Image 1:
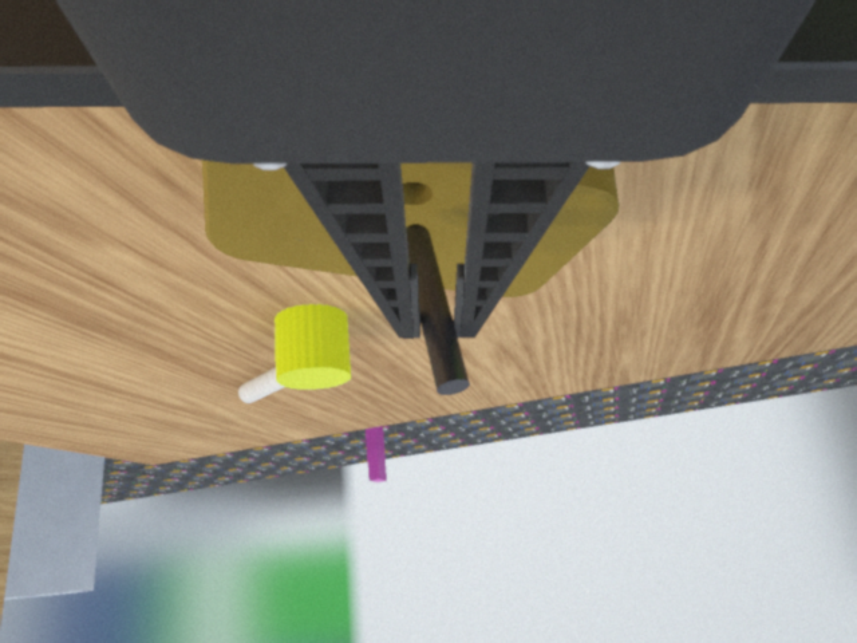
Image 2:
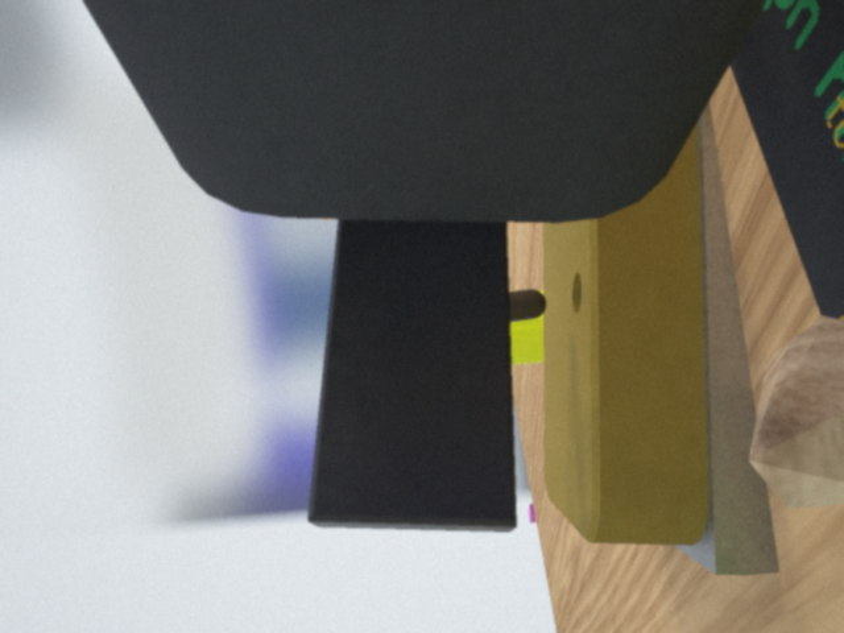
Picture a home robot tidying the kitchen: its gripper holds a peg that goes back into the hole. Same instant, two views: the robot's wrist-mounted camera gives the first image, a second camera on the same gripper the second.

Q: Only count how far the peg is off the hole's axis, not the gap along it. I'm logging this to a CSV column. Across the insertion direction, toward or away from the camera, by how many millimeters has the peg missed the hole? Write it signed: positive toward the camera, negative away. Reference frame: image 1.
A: -5.5
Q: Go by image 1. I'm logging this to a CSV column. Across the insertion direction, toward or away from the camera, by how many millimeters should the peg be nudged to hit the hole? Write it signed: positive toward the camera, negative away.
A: 5.5
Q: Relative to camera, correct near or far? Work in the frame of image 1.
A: Near
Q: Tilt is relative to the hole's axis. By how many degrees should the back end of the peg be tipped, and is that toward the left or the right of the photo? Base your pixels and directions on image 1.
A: 12°, toward the left.
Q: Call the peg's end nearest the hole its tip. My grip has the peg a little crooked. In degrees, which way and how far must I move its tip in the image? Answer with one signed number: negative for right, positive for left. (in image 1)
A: -12°
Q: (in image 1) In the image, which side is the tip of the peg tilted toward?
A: Left
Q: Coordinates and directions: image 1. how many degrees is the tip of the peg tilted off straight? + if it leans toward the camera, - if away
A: -8°
